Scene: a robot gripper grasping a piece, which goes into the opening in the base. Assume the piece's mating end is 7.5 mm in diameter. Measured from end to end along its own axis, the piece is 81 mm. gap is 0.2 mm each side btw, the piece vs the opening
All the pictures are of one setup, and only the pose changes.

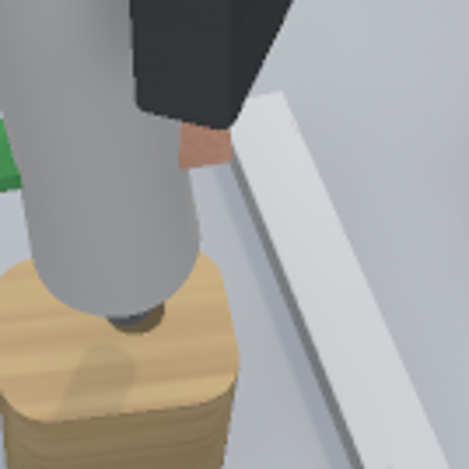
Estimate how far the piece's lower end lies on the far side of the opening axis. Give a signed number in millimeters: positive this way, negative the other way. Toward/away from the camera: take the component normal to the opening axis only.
-2.8
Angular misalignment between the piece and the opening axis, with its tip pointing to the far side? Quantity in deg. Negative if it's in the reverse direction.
+8
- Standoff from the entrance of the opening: 6.2 mm

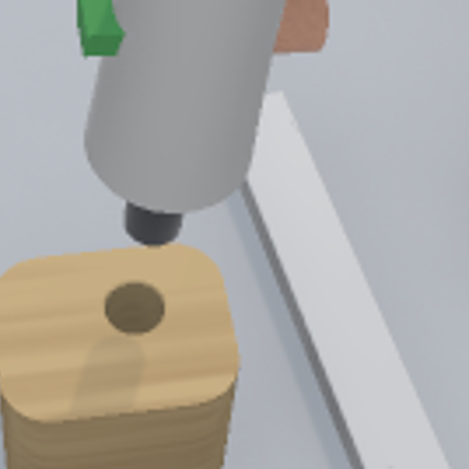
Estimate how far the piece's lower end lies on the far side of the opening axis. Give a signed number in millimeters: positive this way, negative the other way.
+4.8
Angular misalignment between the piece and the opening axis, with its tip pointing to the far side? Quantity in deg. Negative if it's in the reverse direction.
+1
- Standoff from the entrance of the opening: 13.0 mm

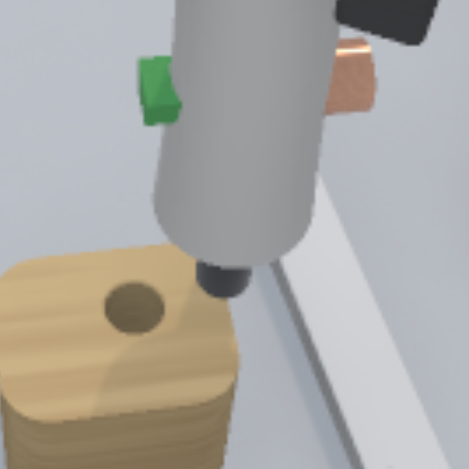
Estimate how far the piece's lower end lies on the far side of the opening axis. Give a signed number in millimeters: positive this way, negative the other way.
+5.4
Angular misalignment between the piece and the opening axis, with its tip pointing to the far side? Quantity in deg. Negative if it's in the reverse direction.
0
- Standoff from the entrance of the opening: 1.1 mm
